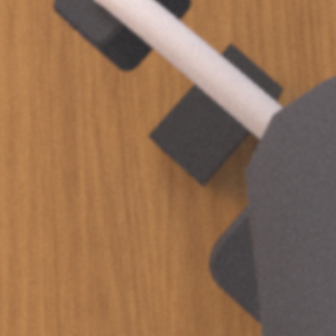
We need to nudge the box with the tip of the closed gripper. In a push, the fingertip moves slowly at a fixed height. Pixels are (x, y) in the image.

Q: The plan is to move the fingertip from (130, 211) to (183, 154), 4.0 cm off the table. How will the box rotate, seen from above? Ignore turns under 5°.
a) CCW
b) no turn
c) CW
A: b
